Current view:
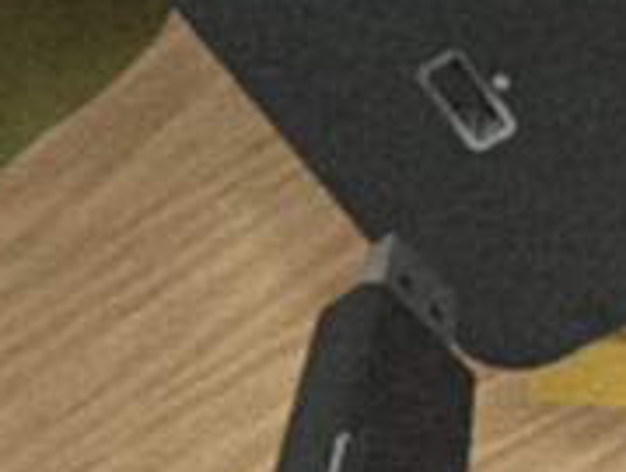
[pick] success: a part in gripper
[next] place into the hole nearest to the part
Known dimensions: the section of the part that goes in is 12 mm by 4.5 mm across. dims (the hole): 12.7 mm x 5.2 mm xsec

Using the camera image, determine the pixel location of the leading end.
(411, 274)
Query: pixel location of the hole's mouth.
(467, 100)
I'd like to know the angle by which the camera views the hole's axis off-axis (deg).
31
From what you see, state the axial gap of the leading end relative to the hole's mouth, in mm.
20.3
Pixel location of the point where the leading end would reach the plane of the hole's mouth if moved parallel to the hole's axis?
(429, 174)
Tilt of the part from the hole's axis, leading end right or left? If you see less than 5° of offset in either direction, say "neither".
neither
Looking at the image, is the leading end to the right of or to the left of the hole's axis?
Left
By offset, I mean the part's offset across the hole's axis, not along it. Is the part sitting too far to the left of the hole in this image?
Yes
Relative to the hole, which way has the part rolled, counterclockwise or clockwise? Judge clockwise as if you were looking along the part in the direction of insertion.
Counterclockwise
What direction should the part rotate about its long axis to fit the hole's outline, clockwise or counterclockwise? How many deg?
5° clockwise
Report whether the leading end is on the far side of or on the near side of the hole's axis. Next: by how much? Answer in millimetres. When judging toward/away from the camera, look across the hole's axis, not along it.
12.3 mm to the far side
